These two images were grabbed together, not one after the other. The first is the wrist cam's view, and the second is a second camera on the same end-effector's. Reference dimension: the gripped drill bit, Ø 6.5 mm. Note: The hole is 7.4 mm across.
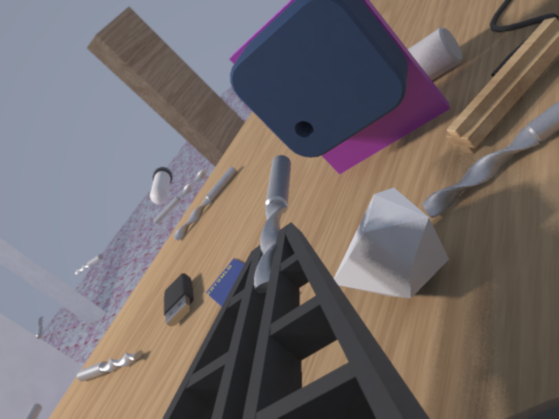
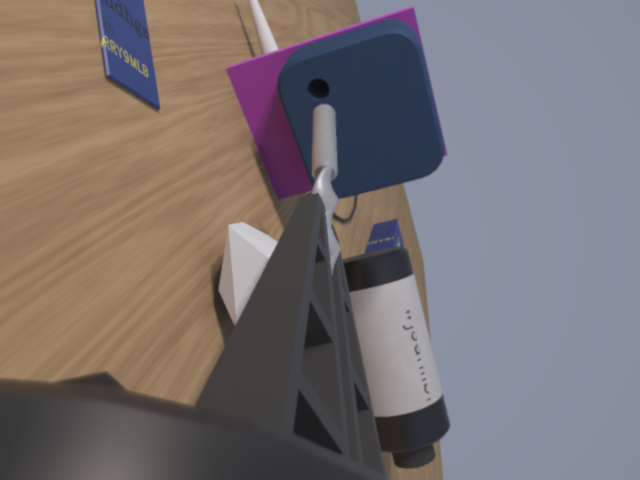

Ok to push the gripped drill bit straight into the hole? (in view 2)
No. Swing the gripped drill bit's rear end 8 degrees left and 12 degrees towards the camera, pivoting on its leading end. Shift the gripped drill bit 3.5 mm left and 1.8 mm away from the camera. Then push it straight in.
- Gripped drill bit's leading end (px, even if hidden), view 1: (281, 162)
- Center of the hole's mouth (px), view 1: (304, 129)
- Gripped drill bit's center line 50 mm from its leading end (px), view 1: (271, 250)
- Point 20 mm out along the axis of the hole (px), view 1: (293, 159)
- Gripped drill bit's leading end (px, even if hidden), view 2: (324, 113)
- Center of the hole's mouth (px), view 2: (318, 89)
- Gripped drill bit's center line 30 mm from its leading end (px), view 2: (324, 176)
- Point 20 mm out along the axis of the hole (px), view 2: (313, 108)
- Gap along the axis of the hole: 27.2 mm
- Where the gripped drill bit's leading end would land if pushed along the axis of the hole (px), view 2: (330, 87)
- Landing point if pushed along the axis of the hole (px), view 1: (297, 121)
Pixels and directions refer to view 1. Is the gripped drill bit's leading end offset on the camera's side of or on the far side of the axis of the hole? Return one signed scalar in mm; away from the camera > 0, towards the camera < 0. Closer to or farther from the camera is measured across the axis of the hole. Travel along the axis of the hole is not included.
-2.2
